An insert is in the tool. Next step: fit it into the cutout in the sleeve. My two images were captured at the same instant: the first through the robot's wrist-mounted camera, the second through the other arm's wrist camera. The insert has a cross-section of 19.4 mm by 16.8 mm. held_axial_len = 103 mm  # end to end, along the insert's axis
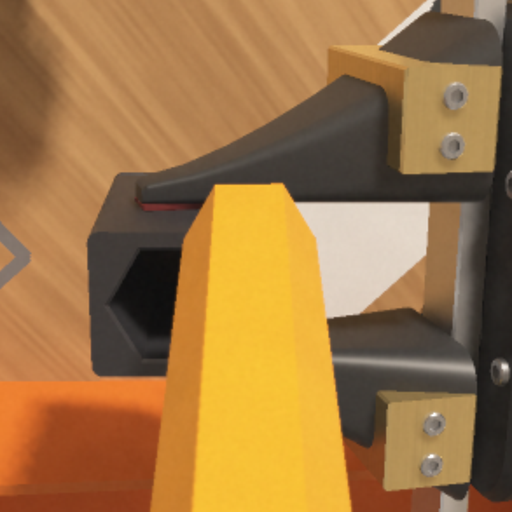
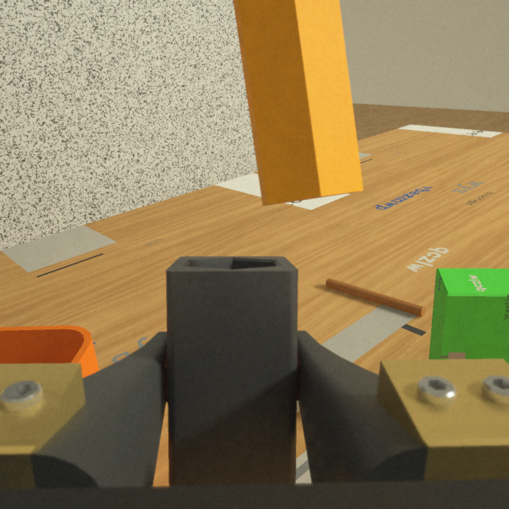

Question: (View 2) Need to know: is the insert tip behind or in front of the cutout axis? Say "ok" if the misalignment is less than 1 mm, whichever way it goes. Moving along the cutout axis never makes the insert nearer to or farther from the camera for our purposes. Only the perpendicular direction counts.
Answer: In front
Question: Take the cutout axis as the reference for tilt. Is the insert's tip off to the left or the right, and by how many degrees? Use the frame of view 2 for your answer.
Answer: The right, 8°
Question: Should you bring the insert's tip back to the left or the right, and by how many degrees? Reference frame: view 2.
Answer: The left, 8°
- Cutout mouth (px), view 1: [174, 306]
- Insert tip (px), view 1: [249, 239]
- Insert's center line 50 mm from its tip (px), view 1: [250, 404]
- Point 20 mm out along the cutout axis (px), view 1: [169, 345]
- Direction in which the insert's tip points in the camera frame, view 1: [-0.03, -0.48, 0.87]
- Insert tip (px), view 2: [310, 198]
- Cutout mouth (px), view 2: [232, 262]
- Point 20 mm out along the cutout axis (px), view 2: [232, 164]
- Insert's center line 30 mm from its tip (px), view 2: [287, 29]
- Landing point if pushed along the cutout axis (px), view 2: [309, 269]
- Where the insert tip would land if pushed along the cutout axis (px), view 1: [248, 220]
